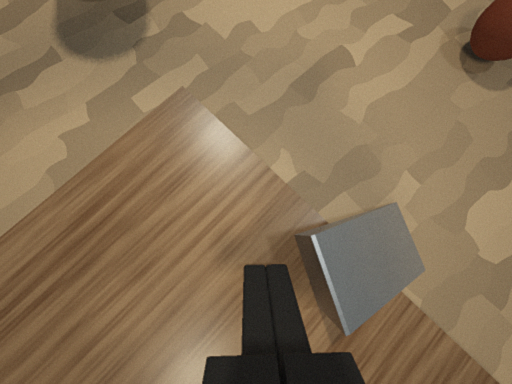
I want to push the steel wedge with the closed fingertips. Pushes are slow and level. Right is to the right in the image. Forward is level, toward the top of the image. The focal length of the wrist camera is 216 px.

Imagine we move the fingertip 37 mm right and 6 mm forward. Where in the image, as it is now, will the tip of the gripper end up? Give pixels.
(325, 263)

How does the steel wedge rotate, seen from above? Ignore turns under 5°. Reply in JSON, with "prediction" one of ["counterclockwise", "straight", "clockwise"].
{"prediction": "straight"}

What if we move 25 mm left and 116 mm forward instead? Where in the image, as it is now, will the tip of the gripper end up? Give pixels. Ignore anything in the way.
(227, 99)

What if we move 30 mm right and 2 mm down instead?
(313, 273)

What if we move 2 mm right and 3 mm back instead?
(268, 280)
